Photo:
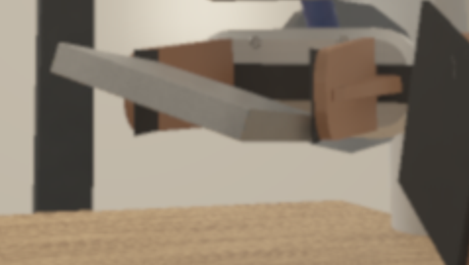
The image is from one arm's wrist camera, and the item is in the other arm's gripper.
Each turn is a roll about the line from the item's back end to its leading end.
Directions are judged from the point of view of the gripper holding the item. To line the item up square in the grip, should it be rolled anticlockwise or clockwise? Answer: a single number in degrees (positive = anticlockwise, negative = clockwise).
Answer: -17

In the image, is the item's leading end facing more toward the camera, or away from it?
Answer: toward

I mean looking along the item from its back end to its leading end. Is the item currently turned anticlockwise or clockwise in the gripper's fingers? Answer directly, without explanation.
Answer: anticlockwise

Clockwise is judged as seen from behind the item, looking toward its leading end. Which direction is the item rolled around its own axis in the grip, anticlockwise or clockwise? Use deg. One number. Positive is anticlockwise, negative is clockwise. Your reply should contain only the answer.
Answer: 17
